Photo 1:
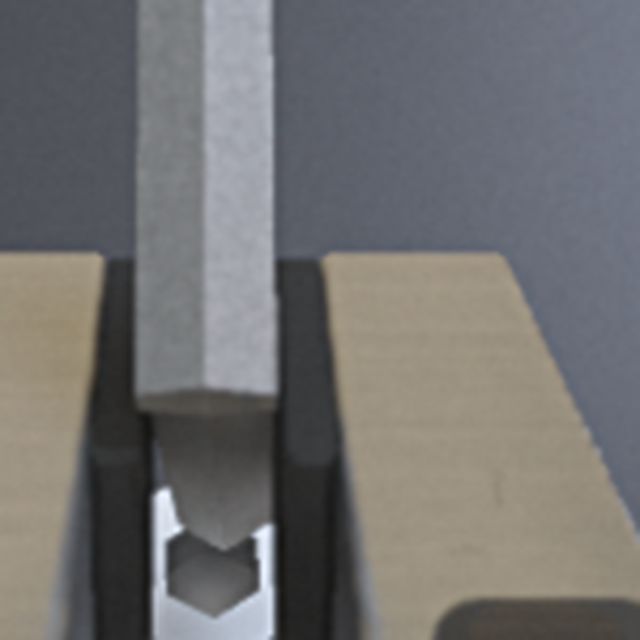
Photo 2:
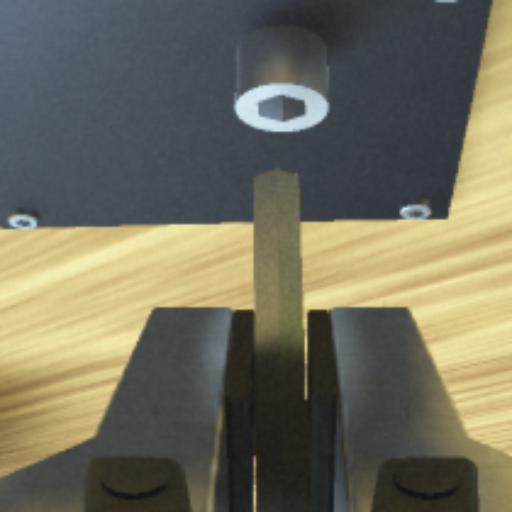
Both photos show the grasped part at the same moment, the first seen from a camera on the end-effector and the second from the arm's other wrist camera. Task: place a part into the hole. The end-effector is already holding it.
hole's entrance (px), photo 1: (212, 565)
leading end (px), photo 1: (223, 498)
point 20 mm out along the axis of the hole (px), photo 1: (211, 452)
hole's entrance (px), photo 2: (281, 108)
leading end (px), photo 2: (276, 181)
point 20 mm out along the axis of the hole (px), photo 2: (282, 273)
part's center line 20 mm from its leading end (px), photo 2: (279, 344)
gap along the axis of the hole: 8.6 mm
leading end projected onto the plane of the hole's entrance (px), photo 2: (276, 114)
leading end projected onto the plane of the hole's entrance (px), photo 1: (223, 544)
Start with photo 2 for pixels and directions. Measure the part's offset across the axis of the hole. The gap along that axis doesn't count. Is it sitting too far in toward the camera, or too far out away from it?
Too far out away from it
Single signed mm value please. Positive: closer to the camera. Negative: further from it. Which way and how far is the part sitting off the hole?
-1.2
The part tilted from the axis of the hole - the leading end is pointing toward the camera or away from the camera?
away
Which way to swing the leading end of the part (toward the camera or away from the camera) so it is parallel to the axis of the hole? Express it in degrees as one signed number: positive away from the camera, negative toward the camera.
-9
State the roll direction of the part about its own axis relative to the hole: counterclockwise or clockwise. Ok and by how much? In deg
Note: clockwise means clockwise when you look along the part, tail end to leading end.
clockwise, 3 degrees
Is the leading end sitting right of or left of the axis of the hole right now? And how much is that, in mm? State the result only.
left, 0.6 mm
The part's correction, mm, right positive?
0.6 mm
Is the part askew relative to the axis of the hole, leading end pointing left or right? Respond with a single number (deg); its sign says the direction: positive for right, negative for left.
-1
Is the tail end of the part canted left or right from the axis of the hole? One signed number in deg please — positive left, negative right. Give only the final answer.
-1
